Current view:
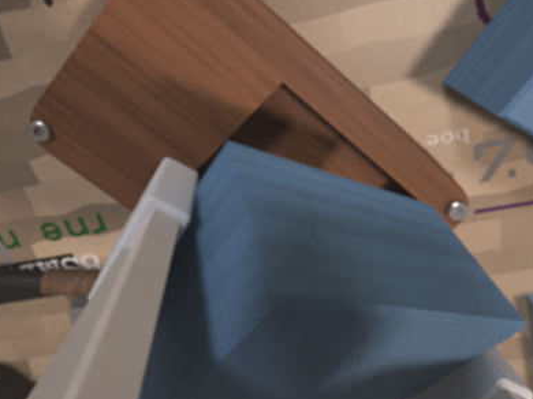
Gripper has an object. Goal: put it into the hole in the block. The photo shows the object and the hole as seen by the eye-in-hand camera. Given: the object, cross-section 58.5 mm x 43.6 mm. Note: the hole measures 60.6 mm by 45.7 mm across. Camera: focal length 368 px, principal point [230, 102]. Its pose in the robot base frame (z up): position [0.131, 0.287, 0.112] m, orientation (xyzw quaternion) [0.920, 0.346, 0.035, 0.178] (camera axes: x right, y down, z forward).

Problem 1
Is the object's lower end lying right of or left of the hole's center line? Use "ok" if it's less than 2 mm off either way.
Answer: Left
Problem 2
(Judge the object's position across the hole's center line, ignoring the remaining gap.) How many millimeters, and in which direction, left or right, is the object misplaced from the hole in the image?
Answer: 5.8 mm, left
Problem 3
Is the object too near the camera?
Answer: Yes
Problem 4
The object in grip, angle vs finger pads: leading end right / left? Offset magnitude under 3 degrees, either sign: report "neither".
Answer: Left
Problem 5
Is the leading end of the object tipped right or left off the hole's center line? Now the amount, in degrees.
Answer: 11 degrees left
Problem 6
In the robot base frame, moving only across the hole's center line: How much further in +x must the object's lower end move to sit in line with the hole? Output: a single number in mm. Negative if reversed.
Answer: 9.1
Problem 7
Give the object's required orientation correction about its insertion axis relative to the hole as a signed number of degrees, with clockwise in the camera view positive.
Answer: 11°
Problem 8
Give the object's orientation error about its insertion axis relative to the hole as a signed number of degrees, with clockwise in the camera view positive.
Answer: -11°
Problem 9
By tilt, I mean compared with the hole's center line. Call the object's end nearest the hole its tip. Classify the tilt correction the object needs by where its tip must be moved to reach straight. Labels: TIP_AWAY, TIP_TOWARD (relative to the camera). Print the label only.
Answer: TIP_AWAY
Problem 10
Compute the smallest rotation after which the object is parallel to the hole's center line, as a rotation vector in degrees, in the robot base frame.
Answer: [-1, -21, 0]
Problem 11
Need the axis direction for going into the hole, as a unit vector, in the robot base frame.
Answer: [0.00, 0.00, -1.00]
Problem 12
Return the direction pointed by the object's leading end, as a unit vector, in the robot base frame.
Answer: [-0.35, 0.02, -0.94]
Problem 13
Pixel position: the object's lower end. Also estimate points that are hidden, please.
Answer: [287, 237]
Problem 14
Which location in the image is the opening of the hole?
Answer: [303, 200]
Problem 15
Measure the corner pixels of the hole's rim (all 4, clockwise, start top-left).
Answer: [282, 81], [432, 212], [320, 295], [177, 189]
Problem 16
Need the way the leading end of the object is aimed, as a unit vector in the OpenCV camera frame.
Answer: [-0.20, -0.57, 0.80]
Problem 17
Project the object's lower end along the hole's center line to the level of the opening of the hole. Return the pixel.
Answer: [280, 183]
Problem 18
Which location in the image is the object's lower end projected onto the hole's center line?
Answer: [315, 257]
